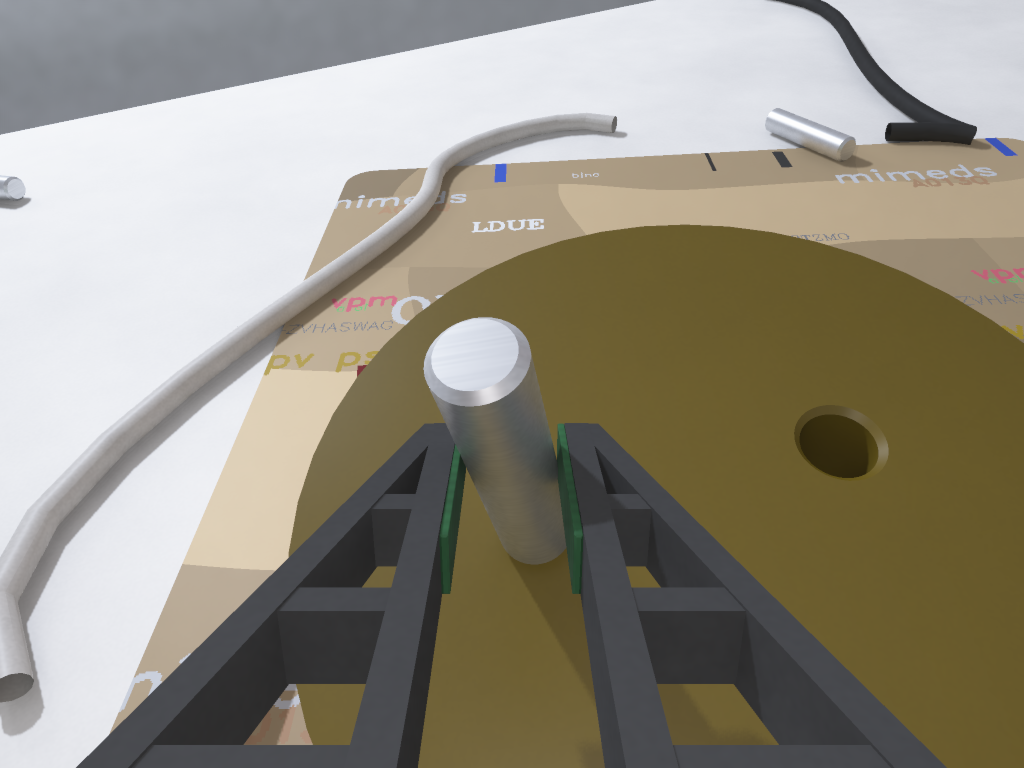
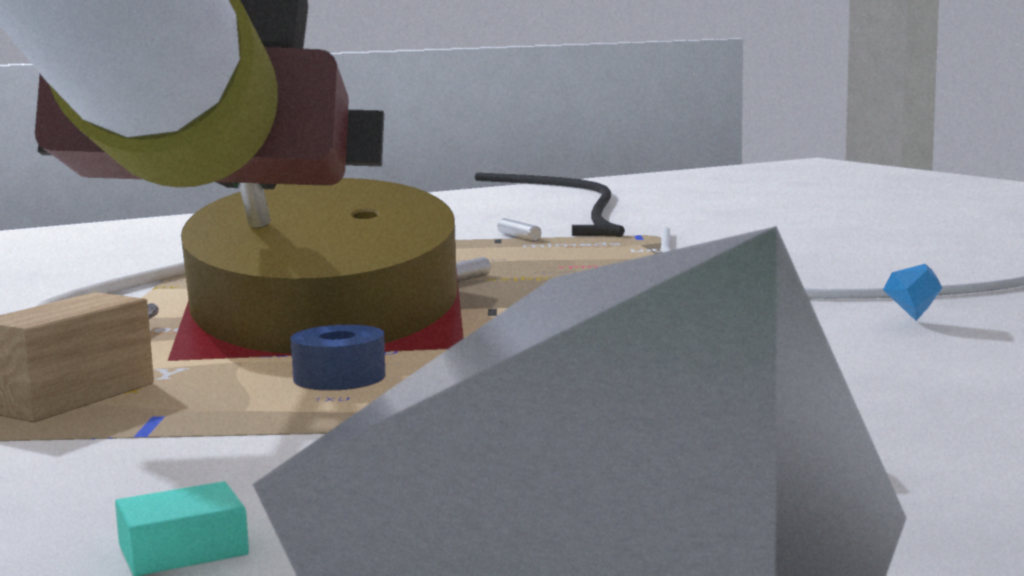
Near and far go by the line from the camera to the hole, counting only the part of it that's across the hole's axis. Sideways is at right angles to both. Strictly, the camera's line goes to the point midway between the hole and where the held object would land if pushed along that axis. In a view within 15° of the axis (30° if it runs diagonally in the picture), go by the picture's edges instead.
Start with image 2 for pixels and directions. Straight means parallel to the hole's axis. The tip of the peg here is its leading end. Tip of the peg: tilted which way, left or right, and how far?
7° to the right
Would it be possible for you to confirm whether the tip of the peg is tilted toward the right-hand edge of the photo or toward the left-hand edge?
It is tilted toward the right-hand edge.
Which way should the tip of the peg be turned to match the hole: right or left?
Left
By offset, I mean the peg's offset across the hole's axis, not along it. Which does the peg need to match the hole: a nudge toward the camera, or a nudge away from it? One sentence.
It needs a nudge away from the camera.
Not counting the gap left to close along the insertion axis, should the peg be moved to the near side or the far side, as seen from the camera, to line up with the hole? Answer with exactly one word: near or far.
far
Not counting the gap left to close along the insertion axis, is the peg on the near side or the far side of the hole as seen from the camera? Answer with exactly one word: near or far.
near
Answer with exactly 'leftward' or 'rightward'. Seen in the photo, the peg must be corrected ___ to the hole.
rightward
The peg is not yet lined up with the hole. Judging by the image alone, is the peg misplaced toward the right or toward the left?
Toward the left
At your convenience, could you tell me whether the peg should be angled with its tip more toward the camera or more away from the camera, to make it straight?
Toward
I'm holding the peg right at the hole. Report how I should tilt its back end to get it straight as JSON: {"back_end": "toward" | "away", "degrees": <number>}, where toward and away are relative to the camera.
{"back_end": "away", "degrees": 2}
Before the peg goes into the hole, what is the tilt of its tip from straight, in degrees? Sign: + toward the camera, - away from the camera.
-2°
